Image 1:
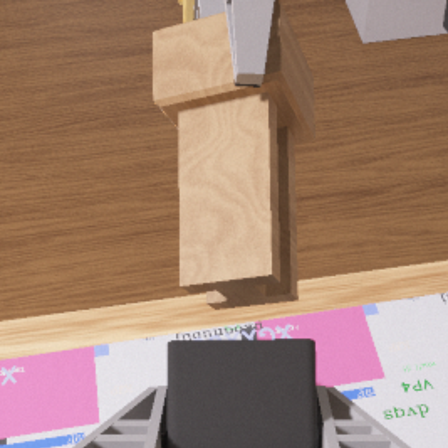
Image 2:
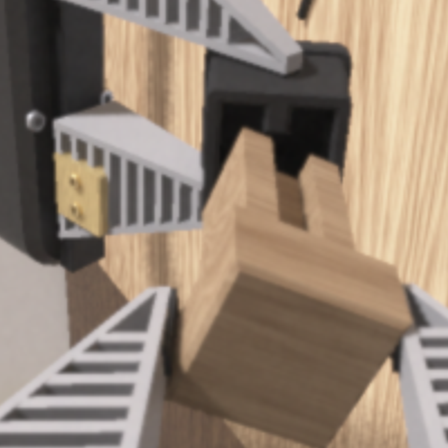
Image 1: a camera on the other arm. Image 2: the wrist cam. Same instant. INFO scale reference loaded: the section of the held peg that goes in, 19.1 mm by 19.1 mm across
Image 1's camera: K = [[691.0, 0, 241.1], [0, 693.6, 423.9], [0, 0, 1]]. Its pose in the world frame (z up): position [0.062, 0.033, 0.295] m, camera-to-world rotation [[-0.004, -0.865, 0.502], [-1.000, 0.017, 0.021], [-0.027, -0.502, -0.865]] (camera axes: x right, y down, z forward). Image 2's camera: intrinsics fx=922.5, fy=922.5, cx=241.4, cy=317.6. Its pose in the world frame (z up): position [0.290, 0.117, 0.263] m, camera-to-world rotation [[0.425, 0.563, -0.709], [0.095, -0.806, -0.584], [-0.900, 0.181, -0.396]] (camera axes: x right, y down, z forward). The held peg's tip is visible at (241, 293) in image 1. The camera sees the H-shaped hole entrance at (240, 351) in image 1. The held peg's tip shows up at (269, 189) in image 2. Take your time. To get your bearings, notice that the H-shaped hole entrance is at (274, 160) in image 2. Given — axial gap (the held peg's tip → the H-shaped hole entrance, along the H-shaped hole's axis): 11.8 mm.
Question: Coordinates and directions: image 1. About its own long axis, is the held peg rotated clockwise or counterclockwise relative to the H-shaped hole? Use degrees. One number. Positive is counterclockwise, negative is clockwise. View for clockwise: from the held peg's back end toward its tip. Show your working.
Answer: Across its tip, its midline runs from (198, 298) to (285, 288)
Matched to the H-shaped hole, that would run from (195, 294) to (287, 293)
So it's rolled about 21° clockwise
Final answer: -21
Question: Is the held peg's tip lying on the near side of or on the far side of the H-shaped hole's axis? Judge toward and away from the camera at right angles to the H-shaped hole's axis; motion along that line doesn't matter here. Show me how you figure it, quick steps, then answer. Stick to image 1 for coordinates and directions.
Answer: Image 1: tip at (241, 293), H-shaped hole at (240, 351)
Image 2: tip at (269, 189), H-shaped hole at (274, 160)
Let g be the gap along the axis, d the offset away from image 1's camera, and s the offset to the right in image 1
s ≈ 0.4 mm
In image 1 it looks 11.8 mm out along the axis: 0.99 g - 0.16 d = 11.8
In image 2 it looks -1.0 mm across the axis (right is positive): 0.99 d - 0.1 s = -1.0
Solving: g = 11.8 mm, d = -1.0 mm
Final answer: near side
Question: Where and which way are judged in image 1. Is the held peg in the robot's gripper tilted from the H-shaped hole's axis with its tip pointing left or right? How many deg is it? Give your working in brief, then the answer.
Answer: Tip at (241, 293)
30 mm back along its center line: (239, 154)
If it were straight, that would be at (239, 151)
The difference has a component of 0.0 px right
At about 4.77 px/mm, that's 0.0 / 4.77 = 0.0 mm
Its back end leans asin(0.0 / 30) = 0° that way
Final answer: 0°
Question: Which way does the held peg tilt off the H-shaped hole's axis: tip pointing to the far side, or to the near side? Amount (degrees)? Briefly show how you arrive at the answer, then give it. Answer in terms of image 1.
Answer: Tip at (241, 293)
30 mm back along its center line: (239, 154)
If it were straight, that would be at (239, 151)
The difference has a component of 2.7 px to the far side
At about 2.16 px/mm, that's 2.7 / 2.16 = 1.2 mm
Its back end leans asin(1.2 / 30) = 2° that way, so its tip points to the near side
Final answer: 2° to the near side
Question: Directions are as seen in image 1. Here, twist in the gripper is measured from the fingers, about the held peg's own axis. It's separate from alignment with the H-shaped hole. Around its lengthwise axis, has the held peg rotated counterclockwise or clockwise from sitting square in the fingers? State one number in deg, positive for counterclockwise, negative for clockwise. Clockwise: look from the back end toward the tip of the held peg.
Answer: -26
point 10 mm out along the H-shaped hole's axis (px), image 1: (239, 303)
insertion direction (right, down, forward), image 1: [0.02, 1.00, -0.06]
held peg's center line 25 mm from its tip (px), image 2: (275, 261)
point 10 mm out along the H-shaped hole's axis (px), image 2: (274, 183)
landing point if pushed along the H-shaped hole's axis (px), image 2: (269, 161)
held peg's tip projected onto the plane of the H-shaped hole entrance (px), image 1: (242, 350)
